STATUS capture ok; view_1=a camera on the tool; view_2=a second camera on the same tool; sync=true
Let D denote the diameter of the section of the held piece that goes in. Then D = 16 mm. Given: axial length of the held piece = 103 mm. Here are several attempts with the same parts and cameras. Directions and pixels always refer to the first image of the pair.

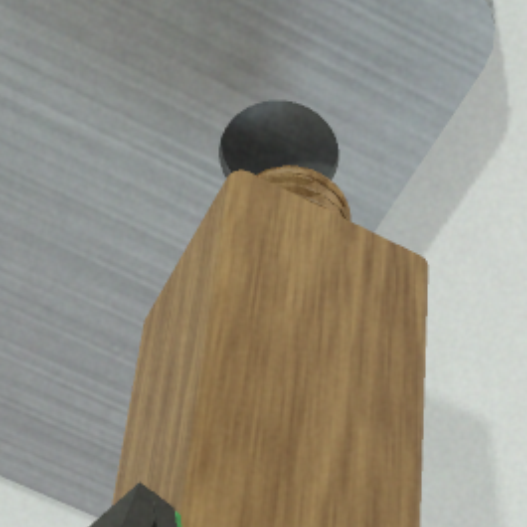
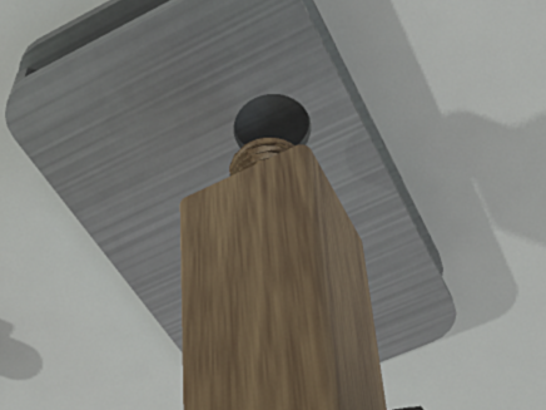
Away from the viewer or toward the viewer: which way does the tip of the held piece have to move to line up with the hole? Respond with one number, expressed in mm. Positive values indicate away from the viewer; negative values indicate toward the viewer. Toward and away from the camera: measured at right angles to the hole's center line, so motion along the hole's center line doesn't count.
5.0
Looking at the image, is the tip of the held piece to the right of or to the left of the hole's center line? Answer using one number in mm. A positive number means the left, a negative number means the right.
-2.7
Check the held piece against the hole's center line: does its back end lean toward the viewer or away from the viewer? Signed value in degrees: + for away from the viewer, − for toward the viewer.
0
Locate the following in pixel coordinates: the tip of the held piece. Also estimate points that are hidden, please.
(291, 217)

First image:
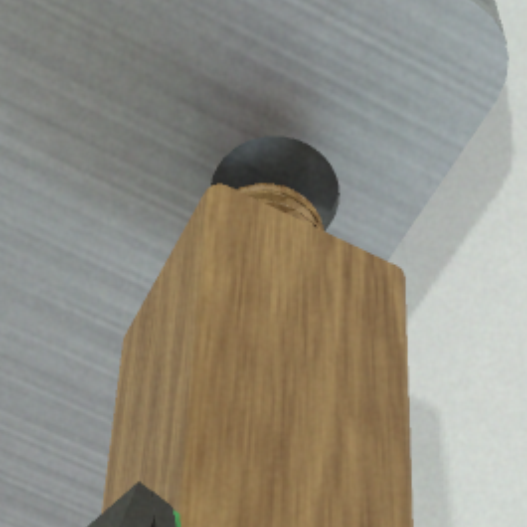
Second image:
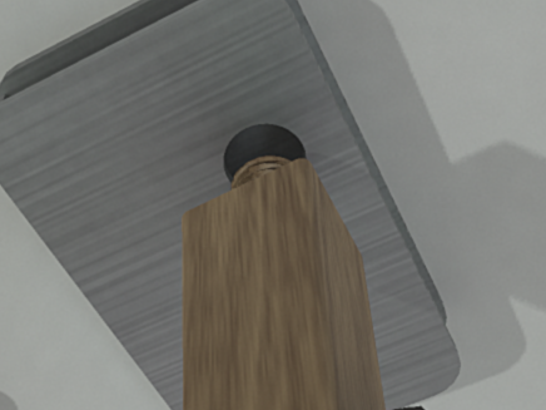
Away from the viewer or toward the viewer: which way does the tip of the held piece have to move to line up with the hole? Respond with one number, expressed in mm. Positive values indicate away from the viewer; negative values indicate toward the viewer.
-1.6
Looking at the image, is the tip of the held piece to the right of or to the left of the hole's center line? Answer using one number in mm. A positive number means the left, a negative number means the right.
1.0
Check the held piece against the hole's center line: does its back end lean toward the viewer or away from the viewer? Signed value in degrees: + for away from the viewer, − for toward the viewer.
0
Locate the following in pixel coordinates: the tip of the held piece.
(264, 235)

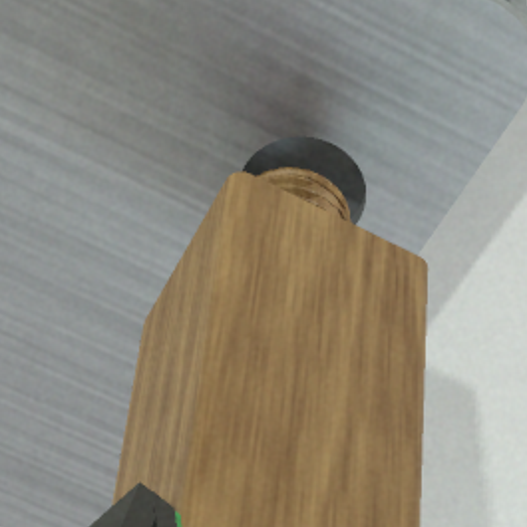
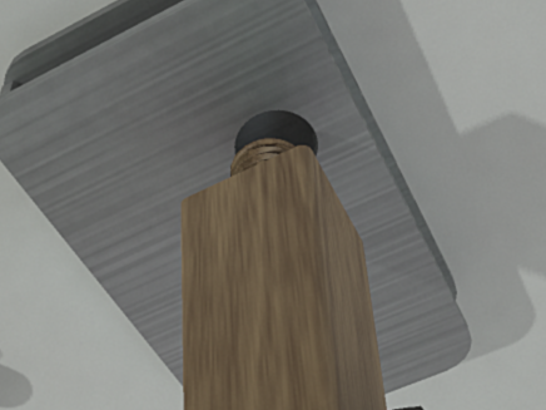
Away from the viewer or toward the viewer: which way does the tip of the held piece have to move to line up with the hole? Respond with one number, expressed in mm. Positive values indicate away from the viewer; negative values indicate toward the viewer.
1.5
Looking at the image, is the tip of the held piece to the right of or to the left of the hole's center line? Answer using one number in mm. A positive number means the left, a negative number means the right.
1.1
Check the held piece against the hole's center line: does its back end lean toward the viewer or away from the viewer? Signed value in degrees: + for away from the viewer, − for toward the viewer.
0
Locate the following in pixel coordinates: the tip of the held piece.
(290, 219)

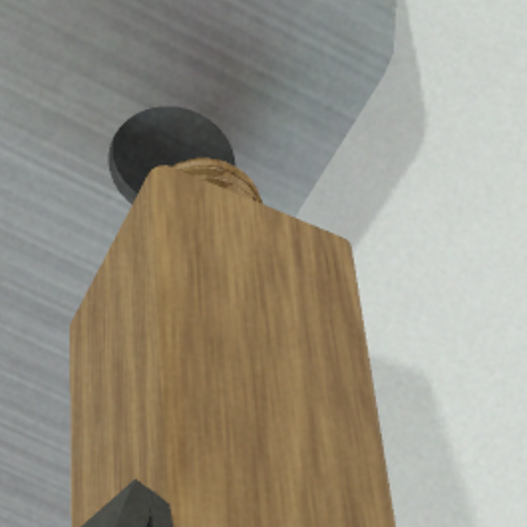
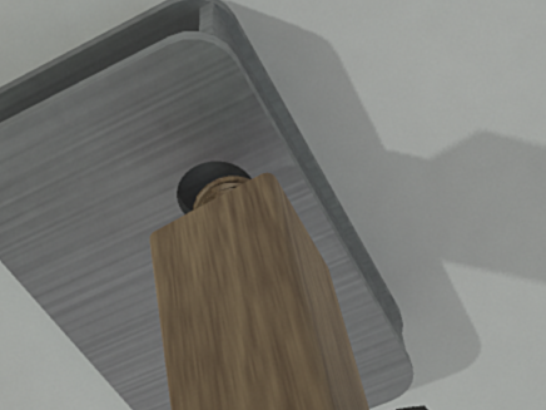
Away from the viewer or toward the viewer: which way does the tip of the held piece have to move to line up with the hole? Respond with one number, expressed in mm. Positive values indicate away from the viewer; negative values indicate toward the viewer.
1.3
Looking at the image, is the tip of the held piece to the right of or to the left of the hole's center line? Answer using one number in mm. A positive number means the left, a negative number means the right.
-5.3
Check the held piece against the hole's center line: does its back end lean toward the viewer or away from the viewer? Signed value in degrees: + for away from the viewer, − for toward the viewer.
-2
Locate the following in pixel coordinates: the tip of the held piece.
(202, 210)

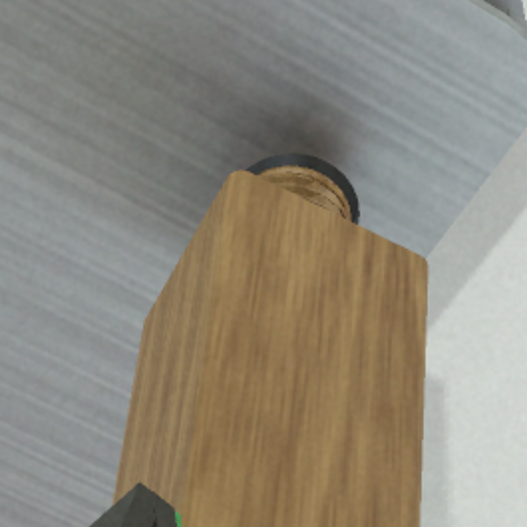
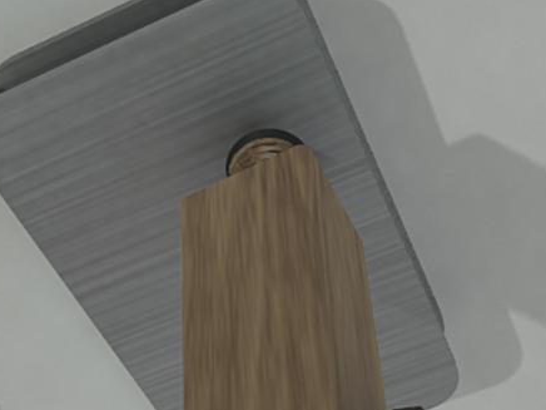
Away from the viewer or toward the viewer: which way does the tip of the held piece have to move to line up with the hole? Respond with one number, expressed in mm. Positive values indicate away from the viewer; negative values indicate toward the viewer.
0.1
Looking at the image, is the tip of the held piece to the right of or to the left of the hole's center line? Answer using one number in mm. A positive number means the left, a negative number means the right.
0.1
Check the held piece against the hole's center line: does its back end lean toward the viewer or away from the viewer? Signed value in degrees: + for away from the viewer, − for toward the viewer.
2
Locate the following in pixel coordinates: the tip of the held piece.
(291, 217)
